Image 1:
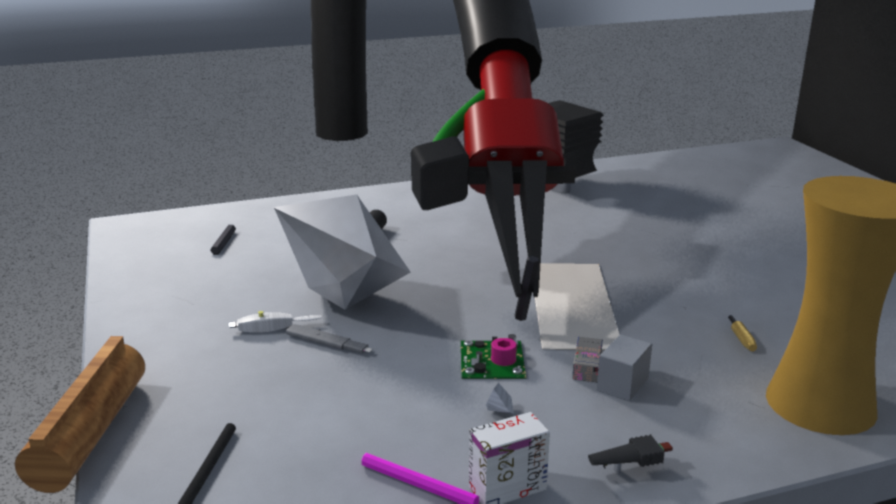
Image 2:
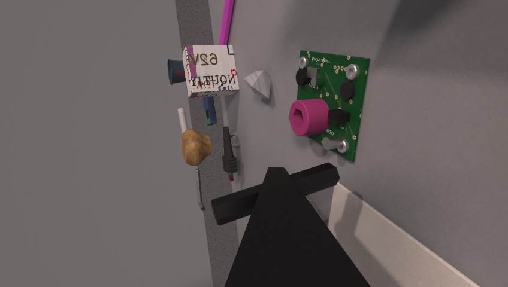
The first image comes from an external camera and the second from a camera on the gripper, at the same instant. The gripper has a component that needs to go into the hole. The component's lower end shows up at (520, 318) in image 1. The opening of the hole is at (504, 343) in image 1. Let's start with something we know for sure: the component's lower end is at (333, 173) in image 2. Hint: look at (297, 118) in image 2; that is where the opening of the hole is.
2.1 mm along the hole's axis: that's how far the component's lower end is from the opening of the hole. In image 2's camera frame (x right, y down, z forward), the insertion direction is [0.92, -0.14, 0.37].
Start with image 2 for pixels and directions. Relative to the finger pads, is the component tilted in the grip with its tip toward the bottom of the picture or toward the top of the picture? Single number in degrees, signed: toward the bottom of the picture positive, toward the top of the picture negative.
-9
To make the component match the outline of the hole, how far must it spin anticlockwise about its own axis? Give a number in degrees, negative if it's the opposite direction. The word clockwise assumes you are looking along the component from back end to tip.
-1
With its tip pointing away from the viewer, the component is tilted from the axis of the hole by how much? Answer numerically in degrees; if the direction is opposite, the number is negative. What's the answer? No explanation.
-6
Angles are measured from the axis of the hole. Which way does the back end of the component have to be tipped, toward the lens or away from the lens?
Toward the lens
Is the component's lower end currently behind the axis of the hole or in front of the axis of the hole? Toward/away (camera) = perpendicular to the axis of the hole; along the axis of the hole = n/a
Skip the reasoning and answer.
in front
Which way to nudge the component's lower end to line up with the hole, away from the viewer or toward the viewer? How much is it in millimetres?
away, 22 mm
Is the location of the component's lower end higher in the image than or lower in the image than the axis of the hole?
lower
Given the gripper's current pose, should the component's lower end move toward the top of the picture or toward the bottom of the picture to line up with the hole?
up
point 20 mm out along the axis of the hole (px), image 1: (504, 317)
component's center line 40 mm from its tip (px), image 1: (531, 267)
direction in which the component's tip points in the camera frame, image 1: [-0.15, 0.87, 0.46]
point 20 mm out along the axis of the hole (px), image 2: (257, 123)
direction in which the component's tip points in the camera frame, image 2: [0.93, -0.26, 0.27]
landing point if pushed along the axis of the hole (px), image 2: (338, 172)
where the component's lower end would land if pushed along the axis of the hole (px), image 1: (520, 320)
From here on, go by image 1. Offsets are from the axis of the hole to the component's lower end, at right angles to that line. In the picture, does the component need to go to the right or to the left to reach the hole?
It needs to go to the left.
